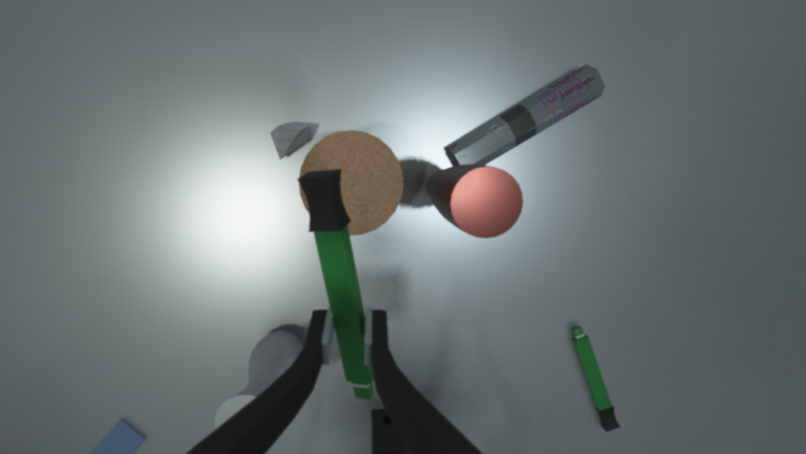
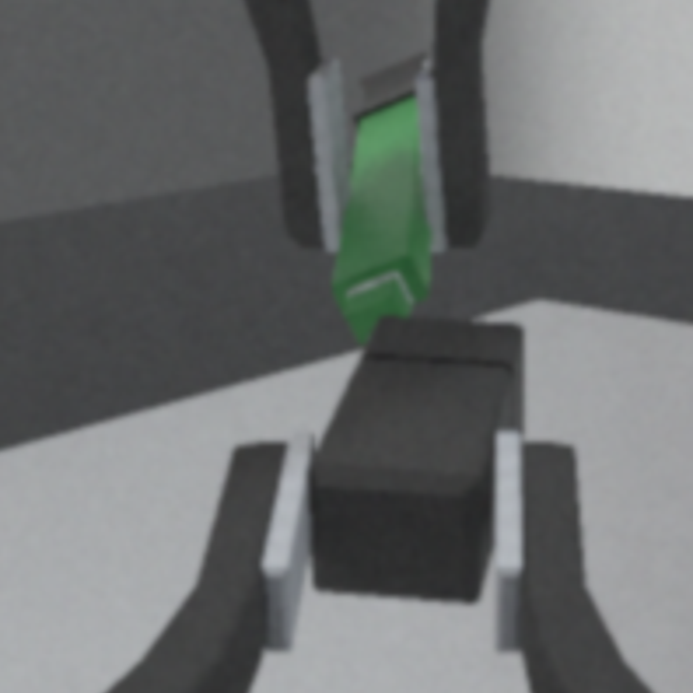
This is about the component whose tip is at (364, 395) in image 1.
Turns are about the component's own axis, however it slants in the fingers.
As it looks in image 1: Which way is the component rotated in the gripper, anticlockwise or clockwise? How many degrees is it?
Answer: clockwise, 20°
